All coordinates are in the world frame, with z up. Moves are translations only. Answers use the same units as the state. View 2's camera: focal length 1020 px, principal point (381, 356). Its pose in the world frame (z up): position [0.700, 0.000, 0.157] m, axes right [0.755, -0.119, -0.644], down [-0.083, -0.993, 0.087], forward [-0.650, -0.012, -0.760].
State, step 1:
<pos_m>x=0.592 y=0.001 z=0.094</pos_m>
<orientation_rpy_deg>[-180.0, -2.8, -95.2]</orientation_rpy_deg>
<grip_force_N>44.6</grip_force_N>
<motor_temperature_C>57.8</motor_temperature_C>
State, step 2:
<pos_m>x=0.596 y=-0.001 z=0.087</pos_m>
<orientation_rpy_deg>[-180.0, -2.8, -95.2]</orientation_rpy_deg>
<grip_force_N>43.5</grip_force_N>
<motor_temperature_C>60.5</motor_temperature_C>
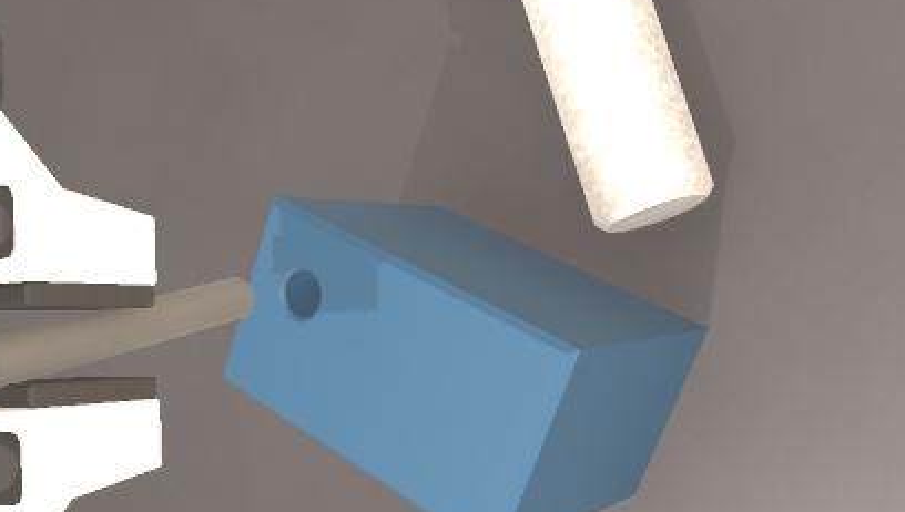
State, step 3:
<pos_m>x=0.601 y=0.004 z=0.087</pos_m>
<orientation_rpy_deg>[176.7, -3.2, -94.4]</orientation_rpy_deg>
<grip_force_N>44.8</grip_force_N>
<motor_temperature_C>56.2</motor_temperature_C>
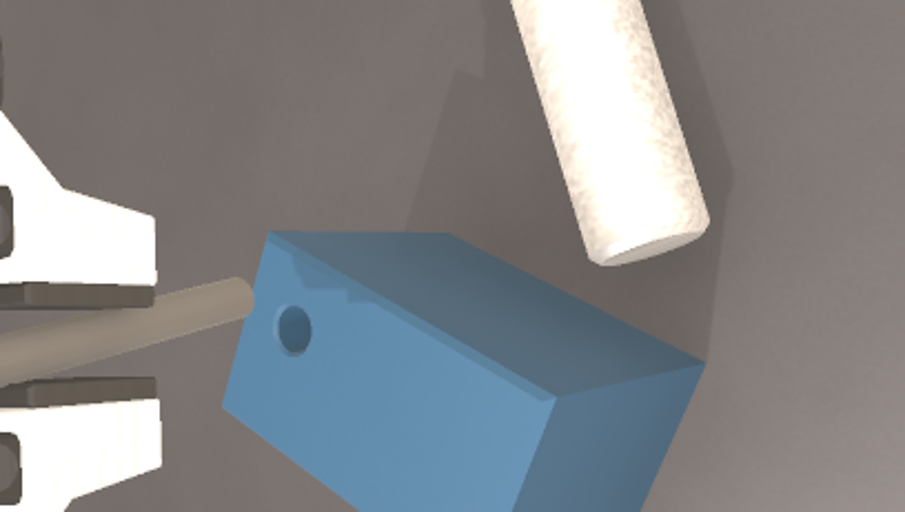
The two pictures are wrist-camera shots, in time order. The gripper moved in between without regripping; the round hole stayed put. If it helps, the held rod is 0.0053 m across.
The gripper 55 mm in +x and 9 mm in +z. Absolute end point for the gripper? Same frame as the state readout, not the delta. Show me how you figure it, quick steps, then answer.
Now at x=0.601 y=0.004 z=0.087
Move by x=0.055 y=0.000 z=0.009
x: 0.601 + 0.055 = 0.656
y: 0.004 + 0.000 = 0.004
z: 0.087 + 0.009 = 0.096
Final answer: x=0.656 y=0.004 z=0.096

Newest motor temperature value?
56.2 C
